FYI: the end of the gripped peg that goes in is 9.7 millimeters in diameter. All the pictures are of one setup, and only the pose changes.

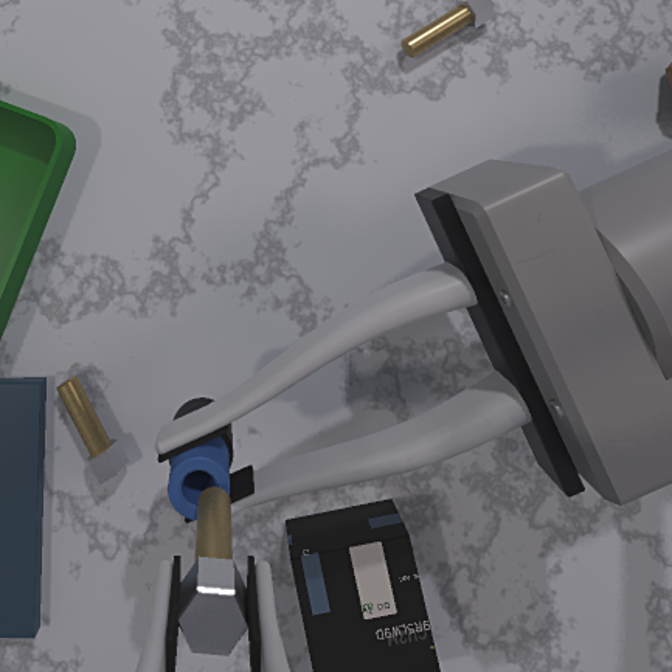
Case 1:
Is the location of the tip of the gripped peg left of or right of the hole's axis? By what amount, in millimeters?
5 mm right
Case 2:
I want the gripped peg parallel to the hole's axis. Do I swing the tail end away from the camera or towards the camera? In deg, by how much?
0°
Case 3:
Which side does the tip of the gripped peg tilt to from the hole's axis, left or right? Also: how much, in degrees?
0°
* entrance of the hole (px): (198, 489)

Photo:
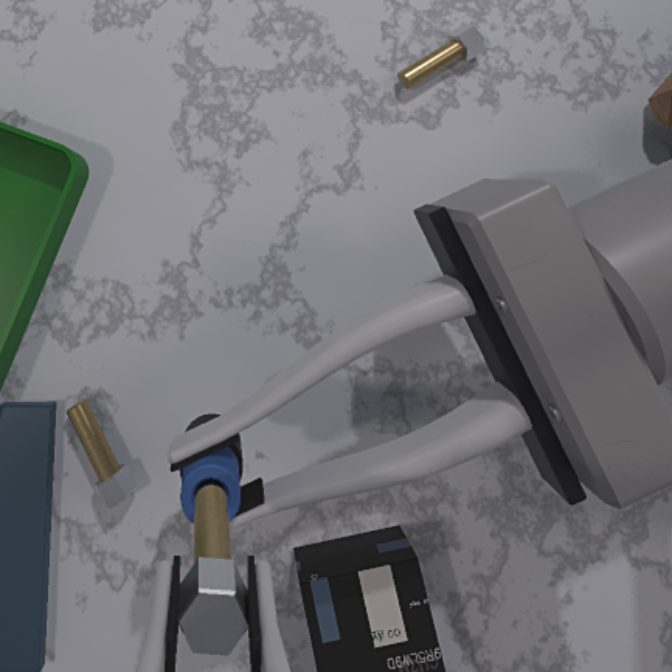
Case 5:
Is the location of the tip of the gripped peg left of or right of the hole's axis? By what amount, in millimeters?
0 mm
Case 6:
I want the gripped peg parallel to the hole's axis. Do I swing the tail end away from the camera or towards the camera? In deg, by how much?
6° towards
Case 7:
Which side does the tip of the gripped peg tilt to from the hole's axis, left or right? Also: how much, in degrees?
2° left
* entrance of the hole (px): (210, 497)
